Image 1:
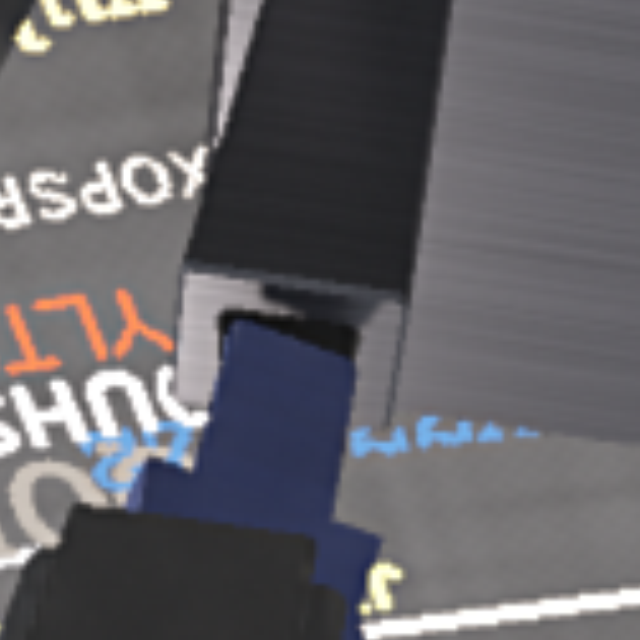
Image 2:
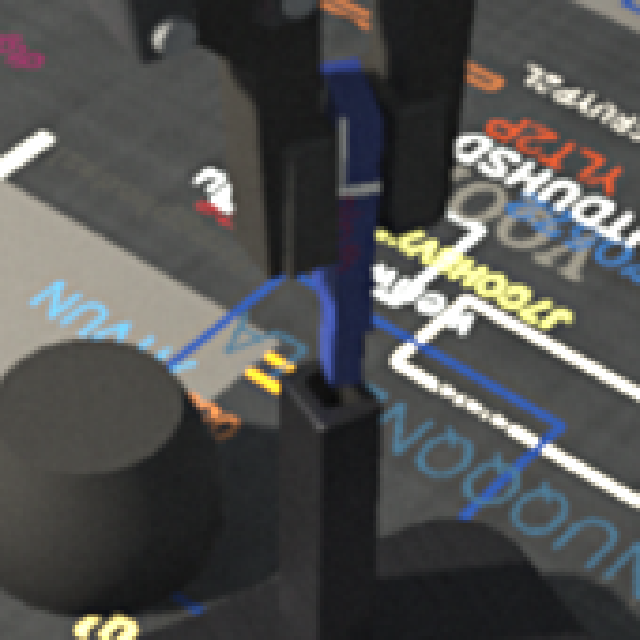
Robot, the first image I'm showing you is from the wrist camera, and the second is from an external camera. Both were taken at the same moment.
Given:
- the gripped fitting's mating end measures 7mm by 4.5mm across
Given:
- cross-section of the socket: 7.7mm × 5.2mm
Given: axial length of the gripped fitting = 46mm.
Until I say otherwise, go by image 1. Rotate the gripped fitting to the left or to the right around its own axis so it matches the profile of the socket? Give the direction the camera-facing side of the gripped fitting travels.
Left
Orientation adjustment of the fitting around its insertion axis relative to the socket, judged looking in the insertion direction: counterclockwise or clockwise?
counterclockwise
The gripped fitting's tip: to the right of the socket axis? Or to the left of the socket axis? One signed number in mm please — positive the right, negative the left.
0.0
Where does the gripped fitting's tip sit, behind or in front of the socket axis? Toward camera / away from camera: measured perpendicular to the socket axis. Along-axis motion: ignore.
In front
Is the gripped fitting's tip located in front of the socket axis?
Yes
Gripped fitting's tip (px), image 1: (283,369)
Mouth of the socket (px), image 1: (286,353)
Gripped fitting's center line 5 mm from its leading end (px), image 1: (268,437)
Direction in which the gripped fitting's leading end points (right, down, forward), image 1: [0.03, -0.46, 0.89]
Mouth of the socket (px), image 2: (330,388)
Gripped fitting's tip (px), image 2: (341,369)
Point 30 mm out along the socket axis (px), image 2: (334,214)
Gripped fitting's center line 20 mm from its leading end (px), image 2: (344,254)
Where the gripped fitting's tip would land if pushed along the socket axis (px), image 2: (340,384)
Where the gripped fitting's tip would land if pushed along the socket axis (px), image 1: (291,332)
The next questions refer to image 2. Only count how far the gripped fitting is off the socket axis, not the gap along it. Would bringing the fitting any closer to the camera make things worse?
No
